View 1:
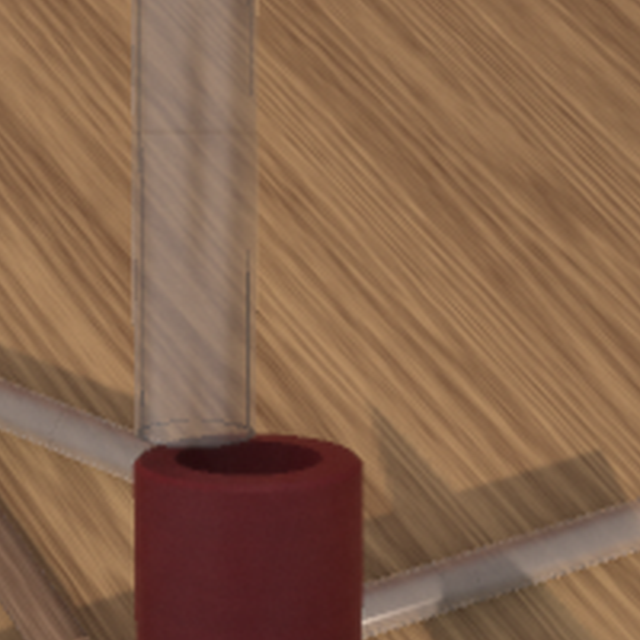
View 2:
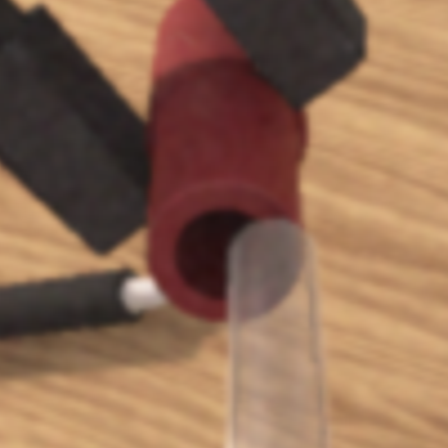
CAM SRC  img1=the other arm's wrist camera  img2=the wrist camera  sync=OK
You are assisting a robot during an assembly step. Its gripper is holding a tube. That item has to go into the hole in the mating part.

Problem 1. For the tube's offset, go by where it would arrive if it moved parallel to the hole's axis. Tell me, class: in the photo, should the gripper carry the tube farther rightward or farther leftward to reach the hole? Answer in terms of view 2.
It should carry it farther leftward.
